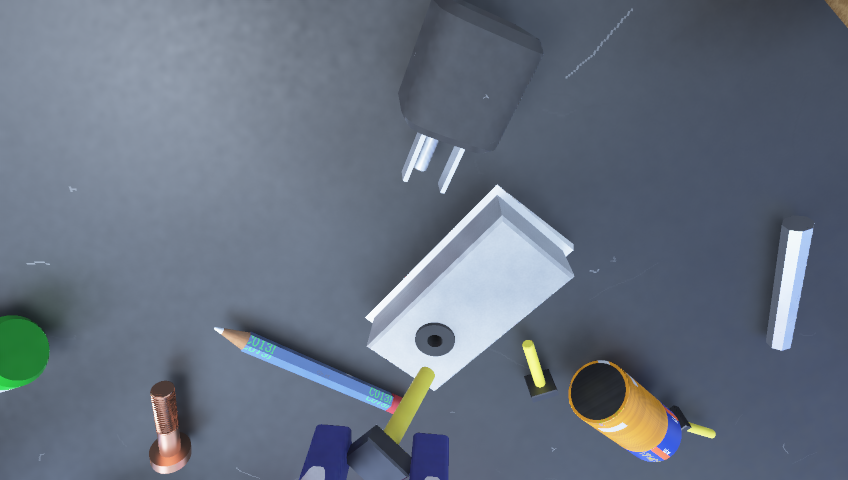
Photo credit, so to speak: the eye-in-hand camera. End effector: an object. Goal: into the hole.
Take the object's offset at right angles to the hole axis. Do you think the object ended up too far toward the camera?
Yes
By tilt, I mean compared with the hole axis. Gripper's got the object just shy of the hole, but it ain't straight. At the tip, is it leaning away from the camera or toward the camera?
Away
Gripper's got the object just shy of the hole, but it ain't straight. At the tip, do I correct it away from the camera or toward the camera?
Toward
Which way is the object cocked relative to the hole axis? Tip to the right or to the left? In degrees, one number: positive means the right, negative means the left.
18
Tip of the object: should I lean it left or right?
Left.
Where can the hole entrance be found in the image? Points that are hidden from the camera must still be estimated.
[434, 341]
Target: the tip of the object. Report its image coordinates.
[427, 372]
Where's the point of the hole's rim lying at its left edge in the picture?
[427, 340]
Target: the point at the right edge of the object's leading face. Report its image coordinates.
[434, 374]
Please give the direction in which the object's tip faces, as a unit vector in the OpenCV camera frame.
[0.37, -0.38, 0.85]
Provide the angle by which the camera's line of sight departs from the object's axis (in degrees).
45°
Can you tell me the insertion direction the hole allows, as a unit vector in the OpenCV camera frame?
[0.06, -0.46, 0.89]
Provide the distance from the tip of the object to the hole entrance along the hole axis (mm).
31 mm
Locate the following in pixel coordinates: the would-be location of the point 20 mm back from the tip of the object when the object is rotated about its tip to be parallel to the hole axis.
[424, 423]
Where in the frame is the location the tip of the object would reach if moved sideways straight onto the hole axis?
[431, 401]
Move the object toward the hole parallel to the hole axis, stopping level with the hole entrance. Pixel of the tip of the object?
[431, 315]
